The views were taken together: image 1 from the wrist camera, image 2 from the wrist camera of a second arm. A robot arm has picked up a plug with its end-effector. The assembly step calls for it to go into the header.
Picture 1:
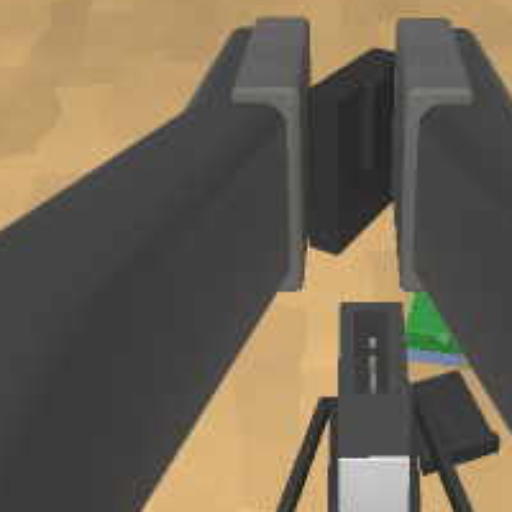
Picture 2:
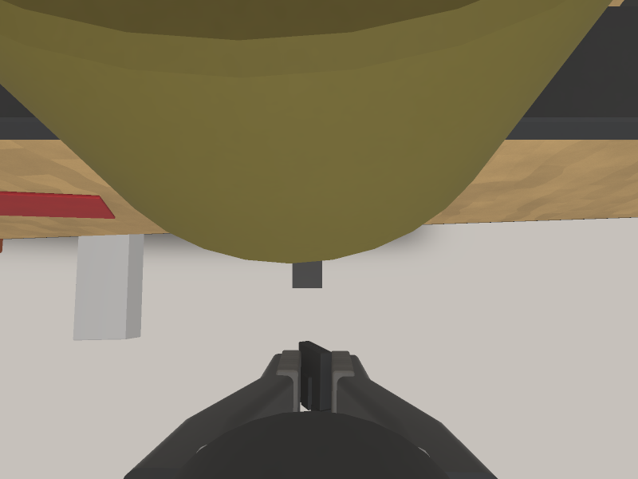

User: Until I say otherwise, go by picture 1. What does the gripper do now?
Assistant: Roll the plug 29 degrees anticlockwise, as seen from its tail end. Move the plug 2 mm to the right and 1 mm further from the camera. Then push it straight in.
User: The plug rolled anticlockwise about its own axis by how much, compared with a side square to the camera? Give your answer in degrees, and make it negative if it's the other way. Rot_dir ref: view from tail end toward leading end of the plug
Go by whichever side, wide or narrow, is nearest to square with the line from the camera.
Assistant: -29
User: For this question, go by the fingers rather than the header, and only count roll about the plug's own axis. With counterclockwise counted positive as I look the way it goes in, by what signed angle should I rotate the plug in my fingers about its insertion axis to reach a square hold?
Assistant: 29°
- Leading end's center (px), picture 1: [355, 221]
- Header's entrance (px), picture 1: [372, 349]
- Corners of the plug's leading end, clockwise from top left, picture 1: [307, 248], [370, 190], [398, 198], [338, 257]
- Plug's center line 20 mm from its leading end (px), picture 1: [356, 82]
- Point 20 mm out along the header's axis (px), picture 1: [372, 232]
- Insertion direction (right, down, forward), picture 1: [0.01, 0.90, 0.43]
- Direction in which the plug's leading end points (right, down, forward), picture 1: [-0.01, 0.90, 0.43]
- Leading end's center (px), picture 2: [314, 346]
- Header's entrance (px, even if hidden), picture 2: [308, 284]
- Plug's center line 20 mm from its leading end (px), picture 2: [313, 402]
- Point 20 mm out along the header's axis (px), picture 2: [308, 340]
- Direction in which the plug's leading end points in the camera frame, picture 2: [0.01, -1.00, -0.03]
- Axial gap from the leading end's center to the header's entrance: 22 mm
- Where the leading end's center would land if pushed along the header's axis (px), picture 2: [314, 284]
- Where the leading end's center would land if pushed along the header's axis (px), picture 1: [356, 352]
